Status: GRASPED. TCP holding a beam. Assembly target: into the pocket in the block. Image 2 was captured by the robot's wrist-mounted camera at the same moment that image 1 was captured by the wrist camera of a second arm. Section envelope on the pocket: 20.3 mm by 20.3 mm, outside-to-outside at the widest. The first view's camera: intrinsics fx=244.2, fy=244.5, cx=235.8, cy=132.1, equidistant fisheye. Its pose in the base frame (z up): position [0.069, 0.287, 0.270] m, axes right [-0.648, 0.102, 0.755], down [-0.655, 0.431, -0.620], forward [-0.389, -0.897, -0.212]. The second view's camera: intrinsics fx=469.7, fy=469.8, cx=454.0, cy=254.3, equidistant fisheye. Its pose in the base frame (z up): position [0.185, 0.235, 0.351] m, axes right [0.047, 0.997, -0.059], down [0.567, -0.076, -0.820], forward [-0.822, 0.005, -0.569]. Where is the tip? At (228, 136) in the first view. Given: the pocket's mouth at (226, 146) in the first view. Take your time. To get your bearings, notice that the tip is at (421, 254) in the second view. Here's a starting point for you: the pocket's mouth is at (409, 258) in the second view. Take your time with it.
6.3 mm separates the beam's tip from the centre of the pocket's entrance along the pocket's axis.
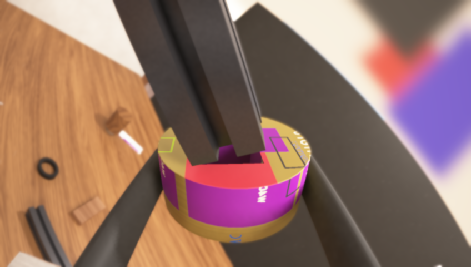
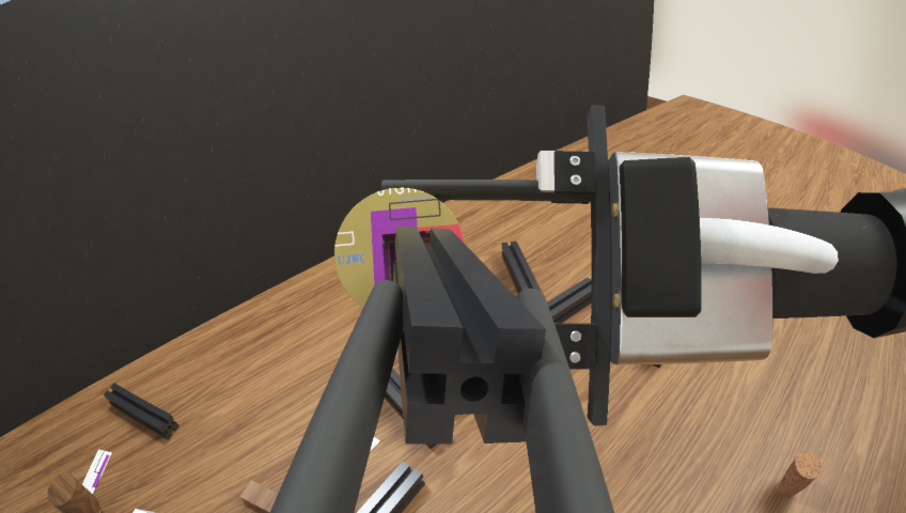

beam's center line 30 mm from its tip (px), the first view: (190, 36)
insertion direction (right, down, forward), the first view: [-0.05, 0.90, 0.43]
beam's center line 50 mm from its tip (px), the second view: (435, 290)
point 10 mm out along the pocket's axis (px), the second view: (406, 254)
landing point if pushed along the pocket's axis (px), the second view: (422, 256)
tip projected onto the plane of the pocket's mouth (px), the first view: (228, 154)
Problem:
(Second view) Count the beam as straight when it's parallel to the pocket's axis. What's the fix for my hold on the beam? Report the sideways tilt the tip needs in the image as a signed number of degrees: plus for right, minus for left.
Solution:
8°
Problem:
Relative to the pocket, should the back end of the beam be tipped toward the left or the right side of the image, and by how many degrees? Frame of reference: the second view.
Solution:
Toward the left side, 8 degrees
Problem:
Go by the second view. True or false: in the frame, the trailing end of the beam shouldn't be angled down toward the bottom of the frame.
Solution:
True
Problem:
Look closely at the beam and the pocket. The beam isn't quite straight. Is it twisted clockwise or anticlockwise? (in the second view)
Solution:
clockwise
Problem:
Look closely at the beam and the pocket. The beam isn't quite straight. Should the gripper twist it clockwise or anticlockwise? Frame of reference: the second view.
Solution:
anticlockwise
